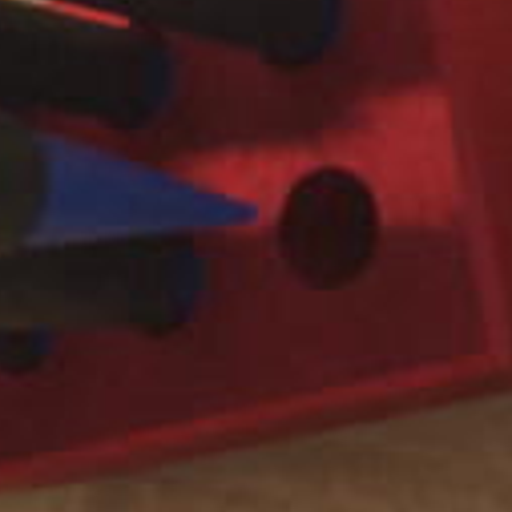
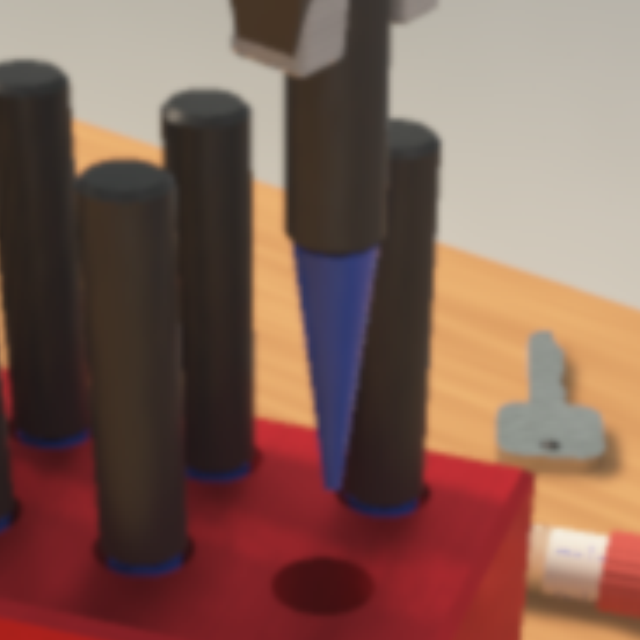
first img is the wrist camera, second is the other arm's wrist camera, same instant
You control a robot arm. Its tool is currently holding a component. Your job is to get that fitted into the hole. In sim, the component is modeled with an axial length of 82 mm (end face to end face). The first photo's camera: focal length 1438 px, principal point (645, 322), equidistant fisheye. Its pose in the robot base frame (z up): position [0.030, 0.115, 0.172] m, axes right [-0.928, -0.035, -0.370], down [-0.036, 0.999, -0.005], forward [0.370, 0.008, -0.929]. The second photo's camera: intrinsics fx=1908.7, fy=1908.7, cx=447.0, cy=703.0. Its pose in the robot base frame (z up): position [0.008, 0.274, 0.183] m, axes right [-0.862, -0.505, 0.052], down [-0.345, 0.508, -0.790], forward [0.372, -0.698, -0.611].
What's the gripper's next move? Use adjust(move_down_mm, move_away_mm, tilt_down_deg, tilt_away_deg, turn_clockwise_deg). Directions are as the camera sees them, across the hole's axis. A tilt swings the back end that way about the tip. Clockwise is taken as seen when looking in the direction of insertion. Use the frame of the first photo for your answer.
adjust(0.5, 0.7, 0, 0, 0)

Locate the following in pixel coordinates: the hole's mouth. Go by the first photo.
(327, 227)

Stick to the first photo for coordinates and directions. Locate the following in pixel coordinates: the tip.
(250, 214)

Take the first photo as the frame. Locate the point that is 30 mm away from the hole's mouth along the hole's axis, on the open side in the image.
(137, 207)

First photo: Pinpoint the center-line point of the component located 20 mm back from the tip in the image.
(108, 197)

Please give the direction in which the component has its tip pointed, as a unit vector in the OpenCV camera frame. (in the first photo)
[0.38, 0.01, 0.93]

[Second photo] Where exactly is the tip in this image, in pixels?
(331, 486)

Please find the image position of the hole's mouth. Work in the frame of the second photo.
(323, 585)

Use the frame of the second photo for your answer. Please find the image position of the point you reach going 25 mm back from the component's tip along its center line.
(334, 296)

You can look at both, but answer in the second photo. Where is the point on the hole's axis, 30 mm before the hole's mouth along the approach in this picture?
(326, 371)

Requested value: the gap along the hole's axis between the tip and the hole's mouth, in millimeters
14.5

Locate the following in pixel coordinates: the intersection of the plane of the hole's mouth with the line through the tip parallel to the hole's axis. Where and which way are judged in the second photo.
(330, 586)

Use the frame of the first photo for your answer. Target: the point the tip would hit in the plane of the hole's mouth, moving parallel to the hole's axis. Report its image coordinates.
(333, 223)
